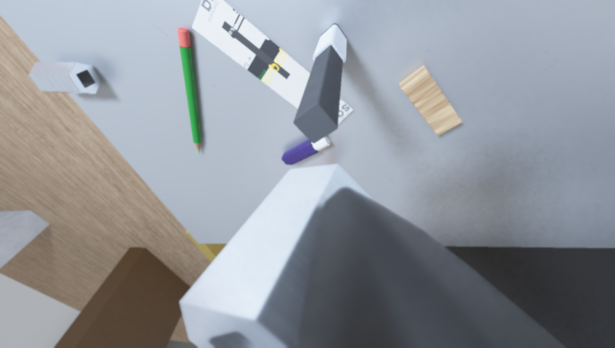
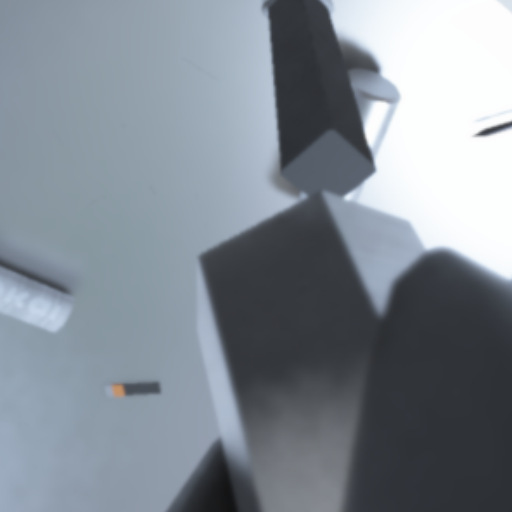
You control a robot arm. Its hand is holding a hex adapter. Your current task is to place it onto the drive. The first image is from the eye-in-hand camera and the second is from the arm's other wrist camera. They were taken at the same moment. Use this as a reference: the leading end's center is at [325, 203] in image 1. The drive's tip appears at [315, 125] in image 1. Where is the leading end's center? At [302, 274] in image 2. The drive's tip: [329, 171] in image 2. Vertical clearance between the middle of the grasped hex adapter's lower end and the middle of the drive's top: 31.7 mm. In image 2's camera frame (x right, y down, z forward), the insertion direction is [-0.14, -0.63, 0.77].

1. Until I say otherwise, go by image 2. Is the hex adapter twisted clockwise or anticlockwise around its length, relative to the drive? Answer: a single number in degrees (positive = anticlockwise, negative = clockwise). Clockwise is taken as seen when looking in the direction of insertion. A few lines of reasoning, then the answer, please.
Across its leading end, its midline runs from [246, 334] to [368, 204]
Matched to the drive, that would run from [233, 332] to [379, 209]
So it's rolled about 10° anticlockwise
=> 10

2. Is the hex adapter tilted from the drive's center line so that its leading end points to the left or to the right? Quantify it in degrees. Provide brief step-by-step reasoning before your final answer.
Leading end at [302, 274]
10 mm back along its center line: [329, 343]
If it were straight, that would be at [309, 339]
The difference has a component of 18.8 px to the right
At about 8.93 px/mm, that's 18.8 / 8.93 = 2.1 mm
Its rear end leans asin(2.1 / 10) = 12° that way, so its leading end points to the left
=> left, 12°

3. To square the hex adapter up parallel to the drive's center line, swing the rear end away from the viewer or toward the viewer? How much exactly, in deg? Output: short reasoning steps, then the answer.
If it were straight, the hex adapter would be seen about 46° from end-on
It's seen about 56° from end-on
Its rear end leans 56 - 46 = 10° away from the viewer, so its leading end points toward the viewer
=> toward, 10°

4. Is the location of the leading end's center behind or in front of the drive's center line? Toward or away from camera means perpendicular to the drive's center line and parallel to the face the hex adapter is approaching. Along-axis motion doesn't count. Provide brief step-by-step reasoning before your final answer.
Image 2: leading end at [302, 274], drive at [329, 171]
Image 1: leading end at [325, 203], drive at [315, 125]
Let g be the gap along the axis, d the offset away from image 2's camera, and s the offset to the right in image 2
s ≈ -6.1 mm
In image 2 it looks 11.8 mm out along the axis: 0.59 g + 0.81 d + 0.04 s = 11.8
In image 1 it looks 22.1 mm out along the axis: 0.52 g - 0.83 d + 0.2 s = 22.1
Solving: g = 31.7 mm, d = -8.2 mm
=> in front

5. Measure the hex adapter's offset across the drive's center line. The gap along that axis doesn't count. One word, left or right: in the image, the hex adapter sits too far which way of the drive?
left

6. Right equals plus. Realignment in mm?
6.1 mm
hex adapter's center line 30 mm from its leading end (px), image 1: [282, 292]
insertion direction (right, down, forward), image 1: [0.14, -0.66, 0.74]
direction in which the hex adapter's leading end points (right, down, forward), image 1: [0.35, -0.49, 0.79]
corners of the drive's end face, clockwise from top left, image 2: [278, 173], [331, 127], [379, 170], [327, 211]
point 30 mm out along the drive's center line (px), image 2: [354, 300]
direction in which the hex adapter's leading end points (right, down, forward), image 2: [-0.35, -0.71, 0.61]
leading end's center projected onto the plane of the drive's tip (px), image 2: [288, 137]
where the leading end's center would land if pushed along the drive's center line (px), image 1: [331, 143]

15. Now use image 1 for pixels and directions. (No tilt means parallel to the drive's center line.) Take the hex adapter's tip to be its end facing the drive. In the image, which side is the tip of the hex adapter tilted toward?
Right

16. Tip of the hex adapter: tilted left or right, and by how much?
Right by 14°
